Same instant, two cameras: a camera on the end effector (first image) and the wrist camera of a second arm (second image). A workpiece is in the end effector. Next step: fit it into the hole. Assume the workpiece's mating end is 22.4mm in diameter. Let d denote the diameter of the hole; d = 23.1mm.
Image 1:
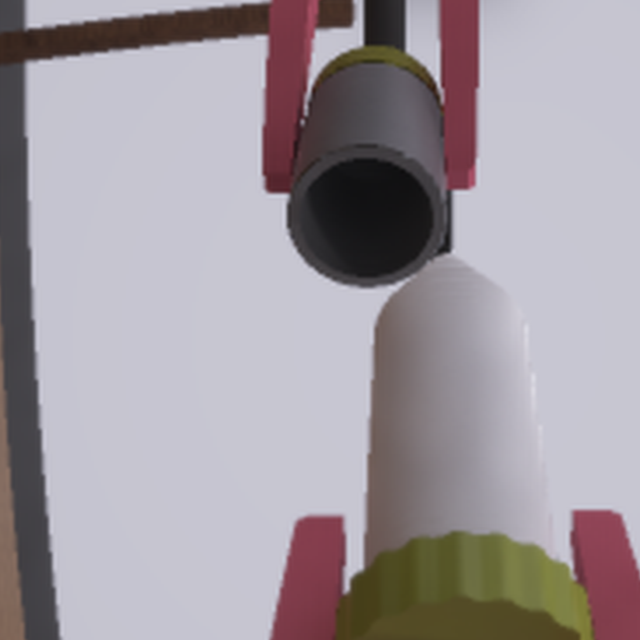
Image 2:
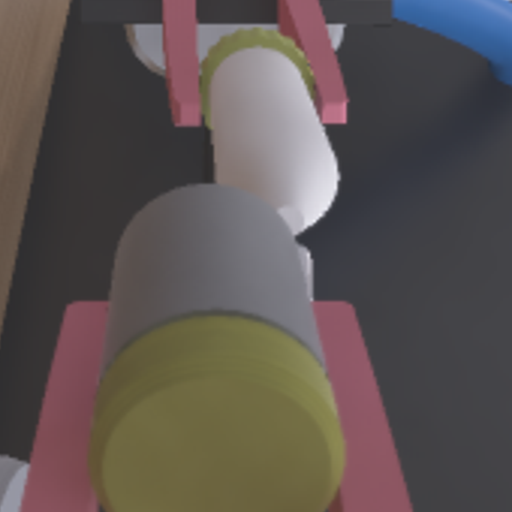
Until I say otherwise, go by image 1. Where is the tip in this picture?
x=446, y=269

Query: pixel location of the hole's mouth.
x=366, y=219

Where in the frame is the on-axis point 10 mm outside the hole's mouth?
x=364, y=247

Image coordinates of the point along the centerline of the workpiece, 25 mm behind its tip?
x=450, y=356

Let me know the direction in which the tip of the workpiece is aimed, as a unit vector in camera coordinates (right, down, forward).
[-0.02, -0.54, 0.84]

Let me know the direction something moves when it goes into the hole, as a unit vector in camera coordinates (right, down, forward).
[-0.02, -0.54, 0.84]

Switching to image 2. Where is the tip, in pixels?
x=287, y=222

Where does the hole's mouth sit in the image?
x=207, y=269

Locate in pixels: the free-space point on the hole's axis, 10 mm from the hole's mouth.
x=206, y=242

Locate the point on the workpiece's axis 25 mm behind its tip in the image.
x=275, y=170

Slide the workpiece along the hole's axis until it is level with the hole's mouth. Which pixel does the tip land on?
x=297, y=263

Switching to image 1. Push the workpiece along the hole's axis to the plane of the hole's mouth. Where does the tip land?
x=444, y=222

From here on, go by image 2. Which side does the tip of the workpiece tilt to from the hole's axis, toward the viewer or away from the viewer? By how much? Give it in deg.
0.0 degrees
